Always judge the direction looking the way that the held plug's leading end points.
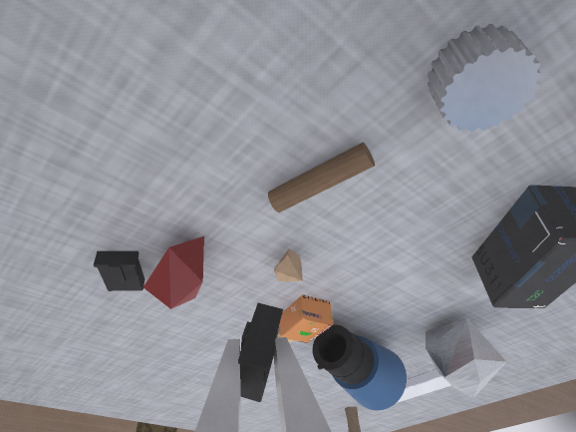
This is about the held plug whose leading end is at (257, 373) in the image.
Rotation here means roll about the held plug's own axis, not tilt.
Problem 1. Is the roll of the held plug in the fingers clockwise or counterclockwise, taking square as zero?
Clockwise
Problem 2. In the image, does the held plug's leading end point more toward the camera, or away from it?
Away
